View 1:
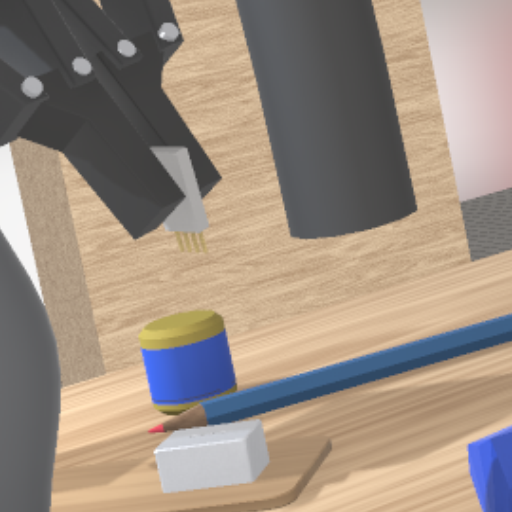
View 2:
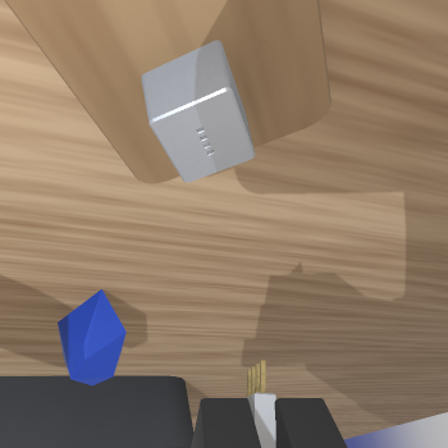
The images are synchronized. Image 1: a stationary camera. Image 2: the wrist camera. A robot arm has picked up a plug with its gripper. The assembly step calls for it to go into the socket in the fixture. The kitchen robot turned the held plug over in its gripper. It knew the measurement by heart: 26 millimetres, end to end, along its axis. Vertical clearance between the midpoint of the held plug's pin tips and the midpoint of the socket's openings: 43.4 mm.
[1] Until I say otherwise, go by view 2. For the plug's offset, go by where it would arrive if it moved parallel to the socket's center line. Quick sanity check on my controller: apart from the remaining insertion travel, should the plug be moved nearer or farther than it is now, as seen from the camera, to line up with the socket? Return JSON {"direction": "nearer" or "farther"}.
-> {"direction": "nearer"}

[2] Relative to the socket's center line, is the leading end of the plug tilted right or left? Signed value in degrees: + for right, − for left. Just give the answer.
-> 12

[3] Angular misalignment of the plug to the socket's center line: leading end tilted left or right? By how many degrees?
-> 12° right

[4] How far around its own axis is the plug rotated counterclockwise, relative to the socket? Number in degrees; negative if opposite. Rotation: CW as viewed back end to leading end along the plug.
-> -27

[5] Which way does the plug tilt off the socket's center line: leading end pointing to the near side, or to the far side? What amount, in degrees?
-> 2° to the near side

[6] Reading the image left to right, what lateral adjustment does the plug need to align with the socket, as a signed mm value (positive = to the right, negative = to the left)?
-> -0.7 mm

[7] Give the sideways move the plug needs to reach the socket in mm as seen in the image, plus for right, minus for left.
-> -0.7 mm
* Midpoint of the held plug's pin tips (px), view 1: (194, 251)
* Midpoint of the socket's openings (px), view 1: (208, 434)
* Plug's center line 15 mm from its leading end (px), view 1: (176, 192)
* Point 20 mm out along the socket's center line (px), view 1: (190, 352)
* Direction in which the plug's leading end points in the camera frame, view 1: [0.24, 0.93, 0.28]
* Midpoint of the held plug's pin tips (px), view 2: (256, 365)
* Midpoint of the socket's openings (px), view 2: (205, 141)
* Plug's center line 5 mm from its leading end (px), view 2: (255, 393)
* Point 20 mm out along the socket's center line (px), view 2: (224, 235)
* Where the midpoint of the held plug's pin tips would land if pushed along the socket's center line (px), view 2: (212, 158)
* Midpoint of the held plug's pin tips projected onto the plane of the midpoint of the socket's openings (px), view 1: (232, 431)
